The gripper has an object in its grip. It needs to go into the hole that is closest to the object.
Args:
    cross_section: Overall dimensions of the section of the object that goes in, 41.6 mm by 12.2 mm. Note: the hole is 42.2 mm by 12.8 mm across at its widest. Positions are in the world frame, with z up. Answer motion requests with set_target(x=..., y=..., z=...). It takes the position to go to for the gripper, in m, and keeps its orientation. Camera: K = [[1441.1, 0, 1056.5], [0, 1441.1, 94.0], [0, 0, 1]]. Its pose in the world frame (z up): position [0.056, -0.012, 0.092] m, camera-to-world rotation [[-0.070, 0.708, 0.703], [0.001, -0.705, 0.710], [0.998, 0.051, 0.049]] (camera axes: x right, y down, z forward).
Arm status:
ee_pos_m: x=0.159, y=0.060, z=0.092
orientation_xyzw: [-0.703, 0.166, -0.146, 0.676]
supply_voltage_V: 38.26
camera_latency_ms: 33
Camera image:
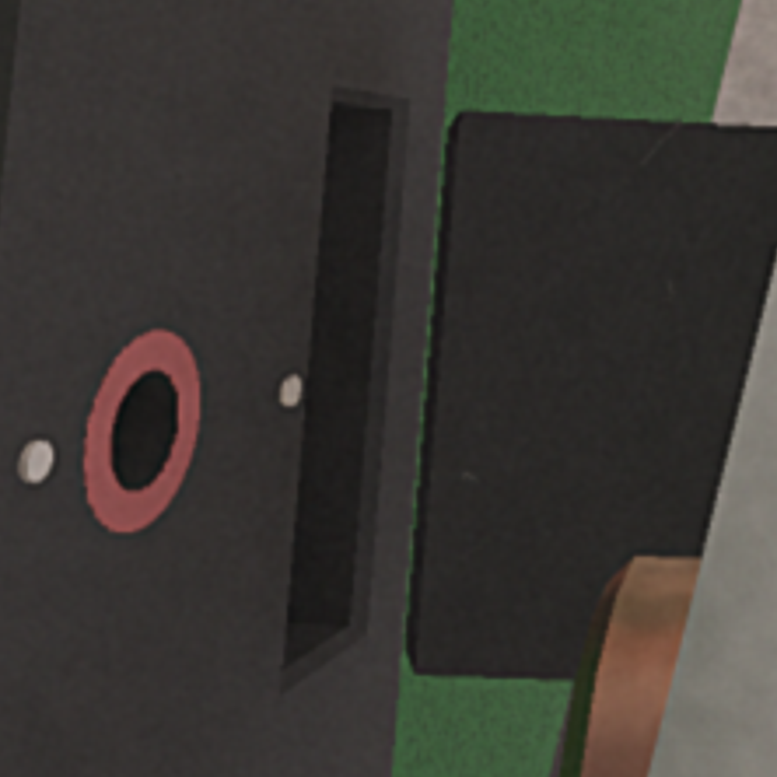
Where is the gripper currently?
x=0.159, y=0.060, z=0.092
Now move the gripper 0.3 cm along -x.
set_target(x=0.156, y=0.060, z=0.092)
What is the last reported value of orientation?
[-0.703, 0.166, -0.146, 0.676]
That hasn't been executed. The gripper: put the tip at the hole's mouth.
set_target(x=0.159, y=0.060, z=0.084)
